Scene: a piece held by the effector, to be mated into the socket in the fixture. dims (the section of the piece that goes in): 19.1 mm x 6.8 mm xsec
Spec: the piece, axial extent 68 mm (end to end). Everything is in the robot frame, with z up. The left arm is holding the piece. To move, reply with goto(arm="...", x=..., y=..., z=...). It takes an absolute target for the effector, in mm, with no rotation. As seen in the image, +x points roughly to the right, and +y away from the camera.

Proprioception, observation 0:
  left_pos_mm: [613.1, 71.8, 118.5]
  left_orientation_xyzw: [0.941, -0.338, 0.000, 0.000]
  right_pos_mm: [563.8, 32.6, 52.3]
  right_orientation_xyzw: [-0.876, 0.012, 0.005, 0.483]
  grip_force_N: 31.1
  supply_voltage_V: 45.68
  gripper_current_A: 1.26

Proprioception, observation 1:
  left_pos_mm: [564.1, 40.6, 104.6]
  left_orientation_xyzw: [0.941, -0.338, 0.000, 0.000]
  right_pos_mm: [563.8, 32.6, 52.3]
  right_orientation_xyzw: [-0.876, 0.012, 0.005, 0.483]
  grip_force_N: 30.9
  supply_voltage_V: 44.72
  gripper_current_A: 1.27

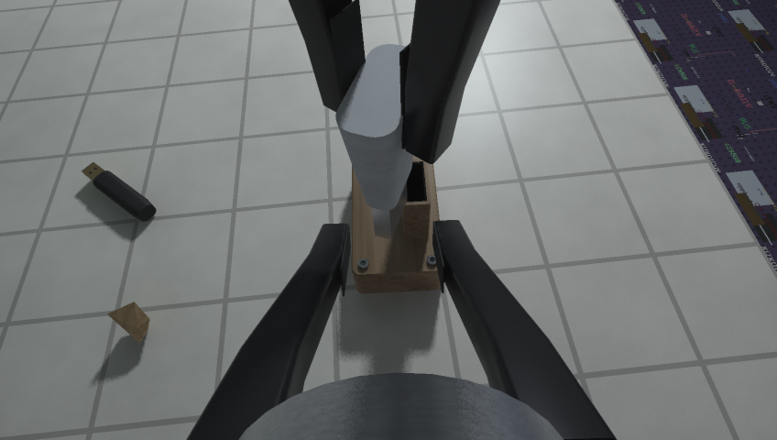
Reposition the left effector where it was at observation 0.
goto(arm="left", x=613.1, y=71.8, z=118.5)

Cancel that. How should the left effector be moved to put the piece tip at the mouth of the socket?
goto(arm="left", x=574.8, y=59.0, z=104.2)

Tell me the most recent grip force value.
30.9 N
